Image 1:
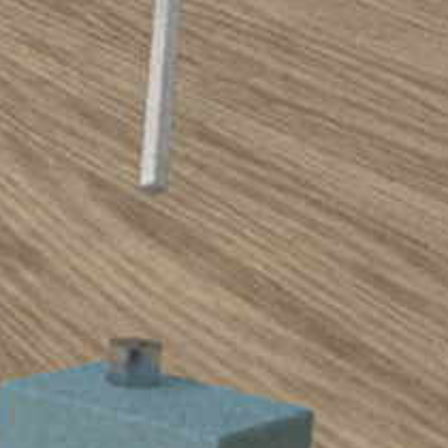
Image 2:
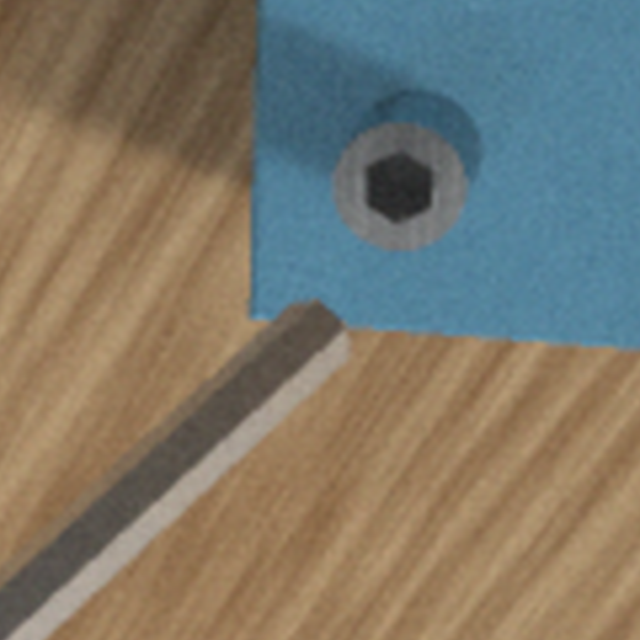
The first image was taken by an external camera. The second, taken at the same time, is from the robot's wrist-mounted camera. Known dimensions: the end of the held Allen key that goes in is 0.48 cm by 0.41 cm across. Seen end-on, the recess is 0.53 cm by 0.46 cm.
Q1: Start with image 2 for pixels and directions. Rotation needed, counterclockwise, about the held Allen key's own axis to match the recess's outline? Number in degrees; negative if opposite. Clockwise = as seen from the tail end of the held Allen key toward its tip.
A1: 2

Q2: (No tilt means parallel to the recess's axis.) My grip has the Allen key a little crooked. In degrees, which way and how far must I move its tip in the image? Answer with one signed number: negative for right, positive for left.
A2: 18°

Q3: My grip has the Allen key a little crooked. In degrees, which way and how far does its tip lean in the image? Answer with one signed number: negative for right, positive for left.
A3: -18°

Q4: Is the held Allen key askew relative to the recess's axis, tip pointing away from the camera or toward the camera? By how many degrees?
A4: toward, 30 deg

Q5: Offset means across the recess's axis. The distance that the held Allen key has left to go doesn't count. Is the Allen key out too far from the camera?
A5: No

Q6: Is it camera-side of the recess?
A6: Yes.

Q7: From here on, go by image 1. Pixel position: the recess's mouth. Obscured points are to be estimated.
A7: (136, 343)

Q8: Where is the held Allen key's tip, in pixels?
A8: (153, 190)

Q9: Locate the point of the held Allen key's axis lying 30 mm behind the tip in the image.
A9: (166, 30)

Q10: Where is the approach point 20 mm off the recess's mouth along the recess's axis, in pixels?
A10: (147, 222)

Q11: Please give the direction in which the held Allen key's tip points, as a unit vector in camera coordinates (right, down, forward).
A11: [-0.04, 0.95, -0.32]

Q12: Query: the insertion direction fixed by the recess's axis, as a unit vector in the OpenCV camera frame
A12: [-0.12, 0.96, 0.26]

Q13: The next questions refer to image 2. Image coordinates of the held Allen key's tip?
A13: (324, 326)

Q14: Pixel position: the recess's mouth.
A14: (398, 187)

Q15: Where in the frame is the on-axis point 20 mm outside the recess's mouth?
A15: (341, 302)

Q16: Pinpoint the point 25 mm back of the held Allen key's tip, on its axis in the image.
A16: (40, 586)

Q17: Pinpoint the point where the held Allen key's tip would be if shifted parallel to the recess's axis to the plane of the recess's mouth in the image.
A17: (399, 177)

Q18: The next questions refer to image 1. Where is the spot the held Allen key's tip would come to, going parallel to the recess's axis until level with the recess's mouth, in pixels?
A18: (139, 344)

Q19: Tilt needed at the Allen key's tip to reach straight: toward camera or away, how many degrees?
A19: Away, 34°
